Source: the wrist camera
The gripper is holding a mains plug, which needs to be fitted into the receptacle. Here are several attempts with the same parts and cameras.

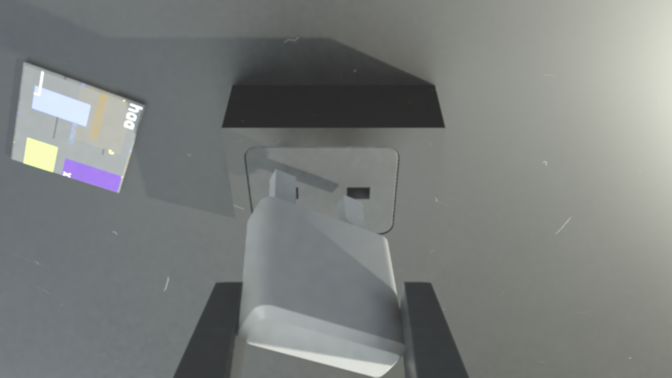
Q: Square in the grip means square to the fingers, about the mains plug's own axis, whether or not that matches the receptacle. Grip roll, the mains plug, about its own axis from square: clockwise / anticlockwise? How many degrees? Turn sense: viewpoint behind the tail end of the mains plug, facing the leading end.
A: clockwise, 29°
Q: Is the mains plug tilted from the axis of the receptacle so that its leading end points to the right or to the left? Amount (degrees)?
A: left, 3°
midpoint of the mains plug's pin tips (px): (316,189)
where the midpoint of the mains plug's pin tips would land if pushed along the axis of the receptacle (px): (317,179)
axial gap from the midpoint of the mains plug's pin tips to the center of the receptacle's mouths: 4.8 mm

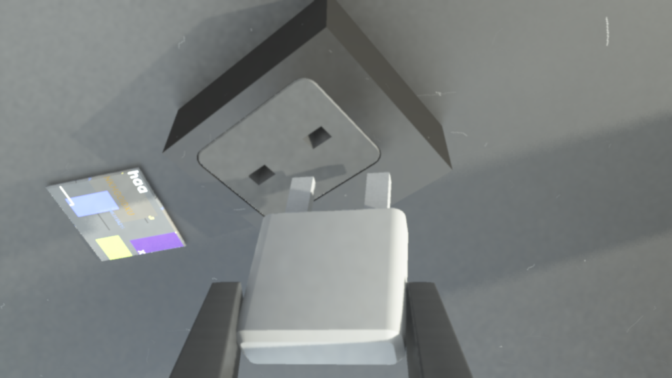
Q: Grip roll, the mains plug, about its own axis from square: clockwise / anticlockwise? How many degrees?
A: anticlockwise, 10°
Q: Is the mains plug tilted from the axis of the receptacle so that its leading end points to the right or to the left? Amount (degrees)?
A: right, 5°
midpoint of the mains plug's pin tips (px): (341,178)
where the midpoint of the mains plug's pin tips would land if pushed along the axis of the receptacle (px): (341,164)
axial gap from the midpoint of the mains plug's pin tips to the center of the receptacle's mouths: 6.5 mm

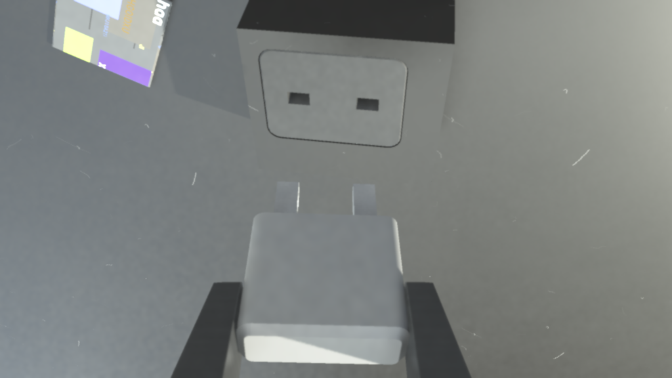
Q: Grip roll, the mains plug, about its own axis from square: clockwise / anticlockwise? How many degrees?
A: clockwise, 2°
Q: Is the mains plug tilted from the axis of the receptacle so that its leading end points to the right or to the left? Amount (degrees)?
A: left, 7°
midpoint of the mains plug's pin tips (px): (325,186)
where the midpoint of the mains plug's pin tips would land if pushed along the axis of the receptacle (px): (339,120)
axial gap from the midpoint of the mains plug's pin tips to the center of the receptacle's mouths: 29.2 mm

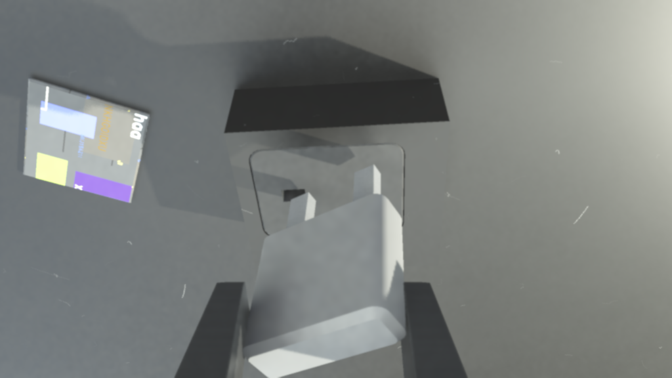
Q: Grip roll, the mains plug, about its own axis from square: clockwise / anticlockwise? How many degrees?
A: anticlockwise, 31°
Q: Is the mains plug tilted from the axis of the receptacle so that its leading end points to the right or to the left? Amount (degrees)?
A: right, 3°
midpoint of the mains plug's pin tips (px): (334,186)
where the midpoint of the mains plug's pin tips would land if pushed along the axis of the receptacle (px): (334,178)
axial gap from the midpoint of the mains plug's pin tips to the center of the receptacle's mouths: 3.5 mm

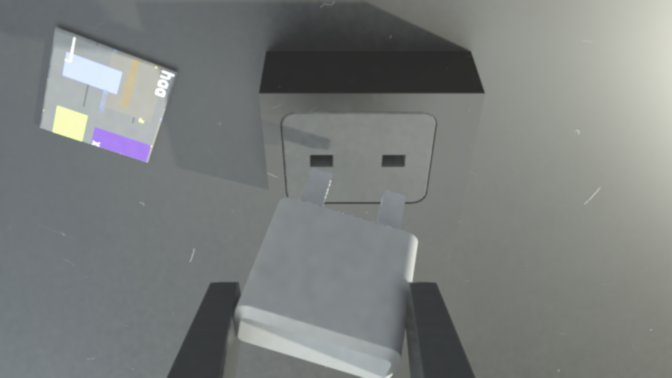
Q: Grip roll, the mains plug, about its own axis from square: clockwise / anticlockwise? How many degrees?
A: clockwise, 12°
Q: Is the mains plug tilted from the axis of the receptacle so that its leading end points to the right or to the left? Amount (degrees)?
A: right, 12°
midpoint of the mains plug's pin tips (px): (357,185)
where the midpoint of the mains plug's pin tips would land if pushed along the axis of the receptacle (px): (356,160)
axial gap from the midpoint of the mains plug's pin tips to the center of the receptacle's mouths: 11.2 mm
